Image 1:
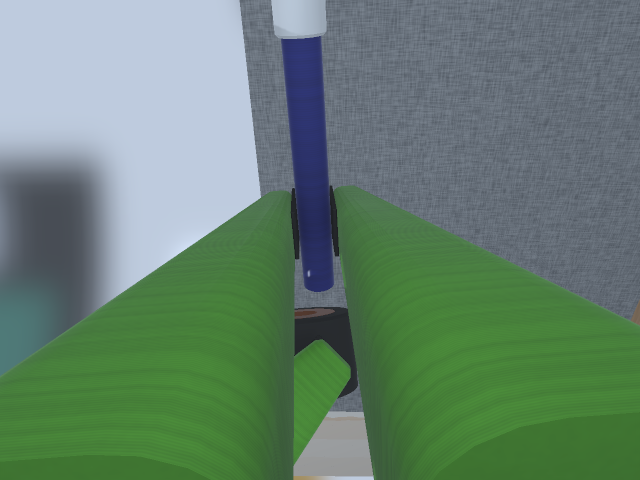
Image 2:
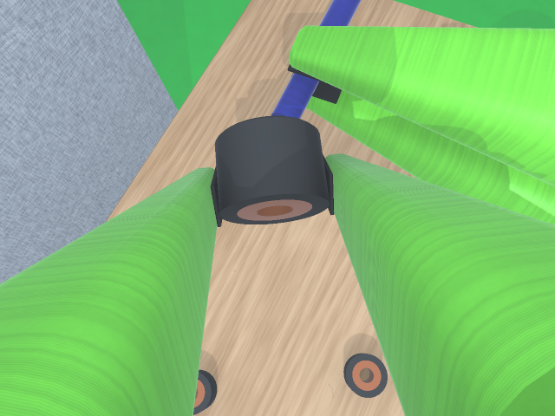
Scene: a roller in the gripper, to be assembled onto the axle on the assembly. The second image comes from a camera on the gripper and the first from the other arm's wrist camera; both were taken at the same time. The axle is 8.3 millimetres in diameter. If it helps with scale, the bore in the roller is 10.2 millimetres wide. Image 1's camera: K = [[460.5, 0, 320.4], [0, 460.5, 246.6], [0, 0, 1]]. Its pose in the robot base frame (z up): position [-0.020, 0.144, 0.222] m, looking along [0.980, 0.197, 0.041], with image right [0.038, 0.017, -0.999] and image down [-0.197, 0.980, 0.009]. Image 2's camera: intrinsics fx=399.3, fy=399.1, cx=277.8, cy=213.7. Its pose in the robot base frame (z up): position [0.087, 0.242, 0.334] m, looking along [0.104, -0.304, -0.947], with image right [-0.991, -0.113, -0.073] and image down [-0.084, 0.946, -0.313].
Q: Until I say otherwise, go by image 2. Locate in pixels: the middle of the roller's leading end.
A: (267, 140)

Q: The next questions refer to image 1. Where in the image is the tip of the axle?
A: (319, 282)

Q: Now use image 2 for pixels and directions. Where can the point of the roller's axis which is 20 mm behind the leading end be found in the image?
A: (274, 208)

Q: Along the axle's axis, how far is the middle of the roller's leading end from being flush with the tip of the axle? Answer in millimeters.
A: 10.2 mm

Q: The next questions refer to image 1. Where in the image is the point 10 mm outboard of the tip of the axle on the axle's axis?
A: (321, 311)

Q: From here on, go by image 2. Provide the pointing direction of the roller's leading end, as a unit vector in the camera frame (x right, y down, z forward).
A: [-0.10, -0.96, 0.25]

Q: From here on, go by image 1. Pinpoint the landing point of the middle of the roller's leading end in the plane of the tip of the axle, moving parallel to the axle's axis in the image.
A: (296, 284)

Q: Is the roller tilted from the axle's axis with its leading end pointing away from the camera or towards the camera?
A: away

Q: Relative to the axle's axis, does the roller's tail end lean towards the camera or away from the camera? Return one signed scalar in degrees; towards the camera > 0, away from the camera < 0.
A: 32

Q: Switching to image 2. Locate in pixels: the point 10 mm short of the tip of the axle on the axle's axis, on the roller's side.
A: (268, 148)

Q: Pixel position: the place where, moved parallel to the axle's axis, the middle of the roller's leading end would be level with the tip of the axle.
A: (282, 111)

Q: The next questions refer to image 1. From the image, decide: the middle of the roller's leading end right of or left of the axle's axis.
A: left

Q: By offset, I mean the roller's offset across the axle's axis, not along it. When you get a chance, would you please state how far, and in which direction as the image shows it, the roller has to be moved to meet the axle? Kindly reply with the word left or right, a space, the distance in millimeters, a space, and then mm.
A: right 6.1 mm

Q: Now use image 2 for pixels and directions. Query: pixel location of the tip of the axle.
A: (283, 121)

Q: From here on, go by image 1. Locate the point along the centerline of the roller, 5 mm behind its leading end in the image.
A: (301, 331)

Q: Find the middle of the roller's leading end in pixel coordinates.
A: (299, 313)

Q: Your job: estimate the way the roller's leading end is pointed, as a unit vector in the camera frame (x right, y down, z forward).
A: [-0.08, -1.00, 0.02]

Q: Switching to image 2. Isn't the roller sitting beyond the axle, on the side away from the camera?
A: No

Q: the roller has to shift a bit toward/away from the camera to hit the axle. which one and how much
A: away, 5.9 mm

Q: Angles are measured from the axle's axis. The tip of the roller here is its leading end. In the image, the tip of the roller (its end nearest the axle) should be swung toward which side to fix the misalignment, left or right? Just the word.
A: right

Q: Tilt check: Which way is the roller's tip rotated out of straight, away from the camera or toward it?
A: The tip is rotated 8° away from the camera.

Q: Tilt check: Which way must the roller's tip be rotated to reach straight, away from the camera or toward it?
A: The tip must be rotated 8° toward the camera.
